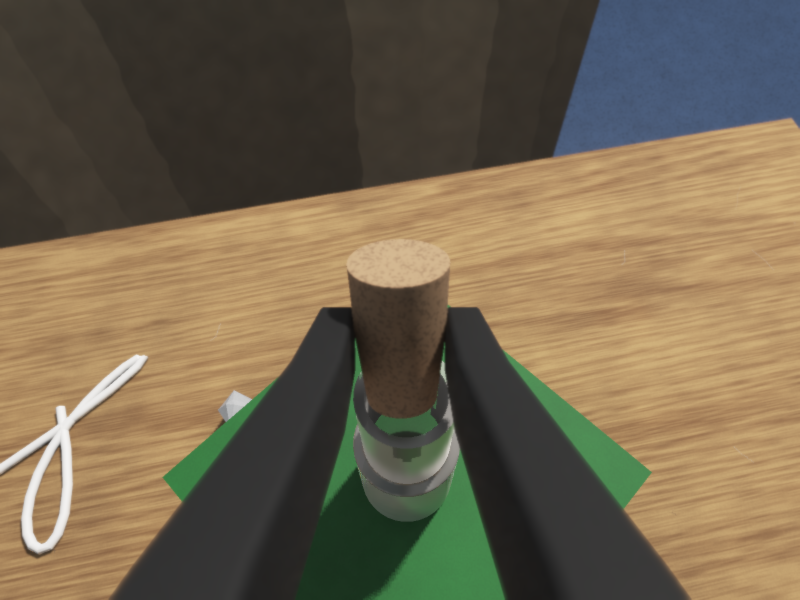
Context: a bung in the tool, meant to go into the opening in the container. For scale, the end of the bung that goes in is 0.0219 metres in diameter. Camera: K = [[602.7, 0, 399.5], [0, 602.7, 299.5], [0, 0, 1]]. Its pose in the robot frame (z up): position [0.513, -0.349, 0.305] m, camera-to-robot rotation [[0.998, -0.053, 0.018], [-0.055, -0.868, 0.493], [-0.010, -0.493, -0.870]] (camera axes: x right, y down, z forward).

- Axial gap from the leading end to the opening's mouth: 5 mm
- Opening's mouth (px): [406, 395]
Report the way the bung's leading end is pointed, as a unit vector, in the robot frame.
[-0.01, -0.49, -0.87]
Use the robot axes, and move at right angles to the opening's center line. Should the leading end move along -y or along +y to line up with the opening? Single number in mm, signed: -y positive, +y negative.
-2
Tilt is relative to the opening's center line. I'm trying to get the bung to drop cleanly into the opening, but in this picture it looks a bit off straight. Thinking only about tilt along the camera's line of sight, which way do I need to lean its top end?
Toward the camera
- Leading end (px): [401, 394]
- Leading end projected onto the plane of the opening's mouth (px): [402, 401]
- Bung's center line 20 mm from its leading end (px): [400, 330]
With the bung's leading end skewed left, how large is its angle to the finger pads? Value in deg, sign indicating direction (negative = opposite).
-1
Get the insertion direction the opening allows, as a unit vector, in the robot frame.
[0.00, 0.00, -1.00]
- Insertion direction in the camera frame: [0.01, 0.49, 0.87]
